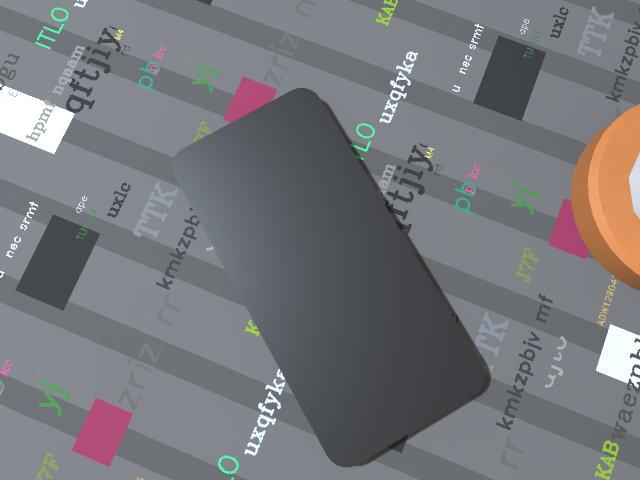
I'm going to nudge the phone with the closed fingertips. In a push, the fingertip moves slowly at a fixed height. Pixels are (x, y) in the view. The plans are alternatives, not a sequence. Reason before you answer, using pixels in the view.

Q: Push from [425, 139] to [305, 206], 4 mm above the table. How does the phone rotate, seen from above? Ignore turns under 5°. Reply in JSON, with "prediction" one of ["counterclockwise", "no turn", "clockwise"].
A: Center of mass: [322, 267]
Looking along the push, its line passes 29 mm right of the center of mass.
Pushing on the right turns it counterclockwise.
Answer: {"prediction": "counterclockwise"}

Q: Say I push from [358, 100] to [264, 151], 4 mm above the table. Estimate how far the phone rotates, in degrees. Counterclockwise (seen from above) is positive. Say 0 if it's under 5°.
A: Center of mass: [322, 267]
Looking along the push, its line passes 61 mm right of the center of mass.
Pushing on the right turns it counterclockwise.
Answer: 23

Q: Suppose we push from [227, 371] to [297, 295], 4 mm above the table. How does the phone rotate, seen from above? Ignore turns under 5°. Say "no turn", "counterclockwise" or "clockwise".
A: Center of mass: [322, 267]
The line of the push goes through the center of mass.
That leaves almost no lever to turn it.
Answer: no turn
